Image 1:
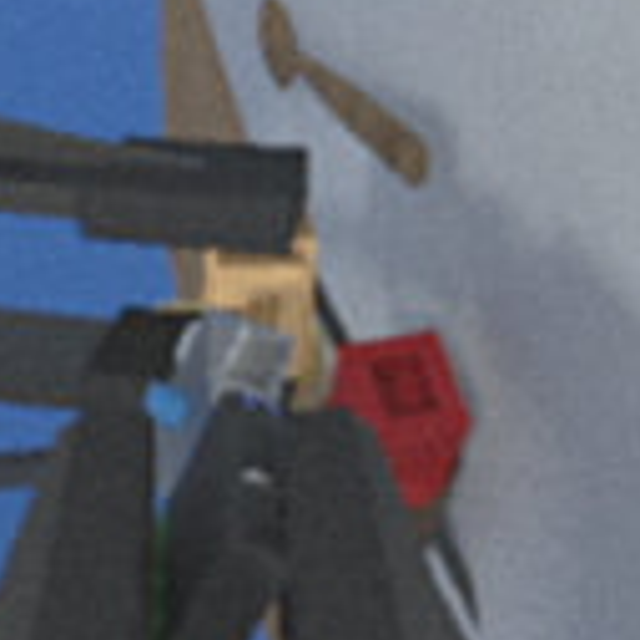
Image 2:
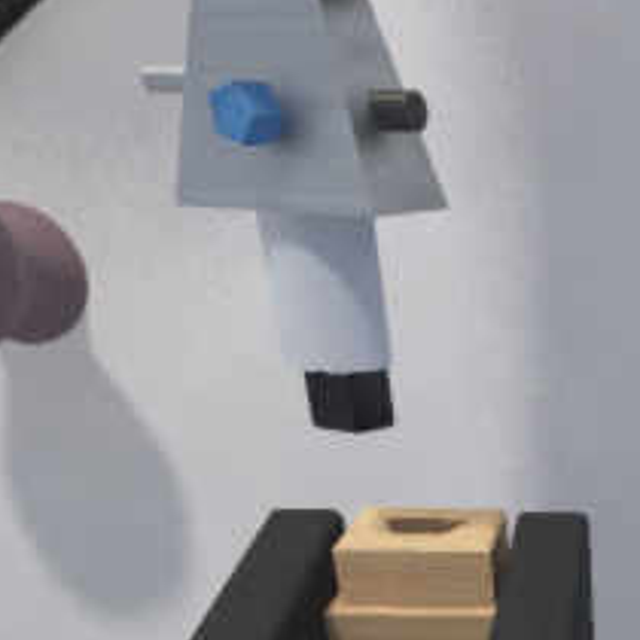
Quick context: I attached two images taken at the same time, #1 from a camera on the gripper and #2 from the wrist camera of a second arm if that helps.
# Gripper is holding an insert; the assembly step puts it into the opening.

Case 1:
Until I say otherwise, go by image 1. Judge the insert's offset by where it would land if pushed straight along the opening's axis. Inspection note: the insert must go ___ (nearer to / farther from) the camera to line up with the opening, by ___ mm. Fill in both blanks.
Farther from, 4.8 mm
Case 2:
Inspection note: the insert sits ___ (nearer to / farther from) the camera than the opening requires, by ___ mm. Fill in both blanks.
Nearer to, 4.8 mm
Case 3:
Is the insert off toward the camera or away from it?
toward
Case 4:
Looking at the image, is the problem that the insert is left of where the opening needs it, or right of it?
It's left of it.
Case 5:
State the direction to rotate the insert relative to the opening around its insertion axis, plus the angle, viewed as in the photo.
counterclockwise, 22.1°
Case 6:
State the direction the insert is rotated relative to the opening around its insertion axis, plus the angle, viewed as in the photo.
clockwise, 22.1°
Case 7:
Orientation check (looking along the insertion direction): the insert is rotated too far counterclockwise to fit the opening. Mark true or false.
False
